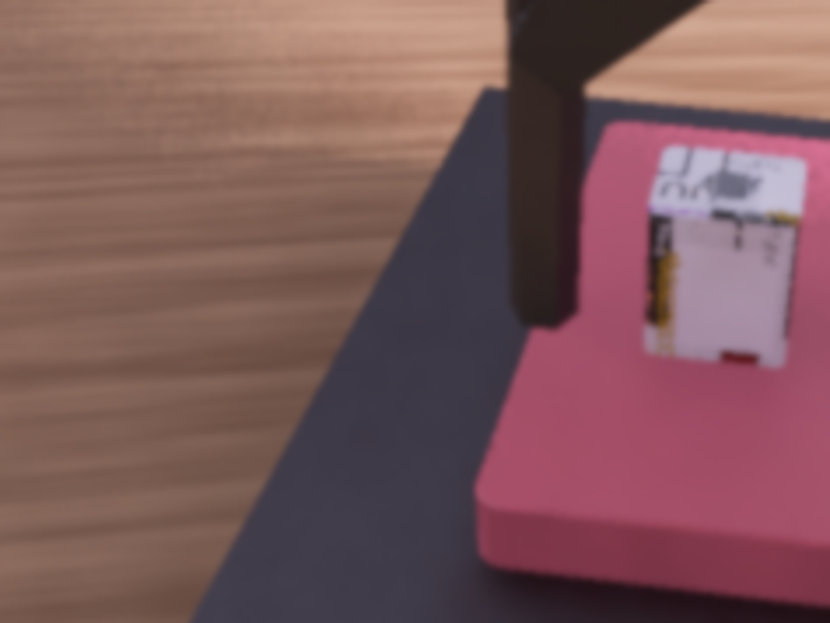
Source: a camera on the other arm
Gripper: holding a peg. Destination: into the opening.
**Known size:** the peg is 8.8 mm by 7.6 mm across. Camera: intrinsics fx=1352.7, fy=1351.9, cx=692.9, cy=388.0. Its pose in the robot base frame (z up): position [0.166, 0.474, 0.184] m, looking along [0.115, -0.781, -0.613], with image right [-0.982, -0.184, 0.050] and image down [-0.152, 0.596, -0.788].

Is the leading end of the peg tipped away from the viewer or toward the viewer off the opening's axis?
away
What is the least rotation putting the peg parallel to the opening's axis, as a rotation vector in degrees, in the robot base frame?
[7, 3, 0]
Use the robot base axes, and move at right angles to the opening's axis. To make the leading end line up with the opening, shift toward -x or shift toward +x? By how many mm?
17 mm -x
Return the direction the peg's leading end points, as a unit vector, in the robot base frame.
[0.06, -0.12, -0.99]
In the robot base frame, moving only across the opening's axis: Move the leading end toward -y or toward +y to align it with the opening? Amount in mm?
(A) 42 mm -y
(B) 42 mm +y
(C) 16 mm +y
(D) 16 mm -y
A
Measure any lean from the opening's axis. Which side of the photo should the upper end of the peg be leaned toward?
The left.
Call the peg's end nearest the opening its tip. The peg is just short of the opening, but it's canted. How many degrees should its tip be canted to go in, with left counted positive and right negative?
-2°
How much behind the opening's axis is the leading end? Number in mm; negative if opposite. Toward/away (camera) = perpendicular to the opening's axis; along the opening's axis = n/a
-38
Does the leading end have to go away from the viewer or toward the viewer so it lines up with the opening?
away
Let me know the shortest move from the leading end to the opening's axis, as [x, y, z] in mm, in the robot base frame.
[-16.8, -41.7, 0.0]
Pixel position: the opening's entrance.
[729, 185]
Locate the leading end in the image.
[544, 308]
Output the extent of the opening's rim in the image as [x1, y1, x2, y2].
[700, 170, 759, 199]
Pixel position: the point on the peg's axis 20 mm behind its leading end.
[545, 178]
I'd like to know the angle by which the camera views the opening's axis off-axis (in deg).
61
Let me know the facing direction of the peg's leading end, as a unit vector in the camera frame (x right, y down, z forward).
[-0.08, 0.70, 0.71]
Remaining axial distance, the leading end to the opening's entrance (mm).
3 mm
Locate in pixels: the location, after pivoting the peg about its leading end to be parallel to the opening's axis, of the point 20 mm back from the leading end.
[541, 165]
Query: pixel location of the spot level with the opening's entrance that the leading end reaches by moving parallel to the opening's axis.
[544, 325]
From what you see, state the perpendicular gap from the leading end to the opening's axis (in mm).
45
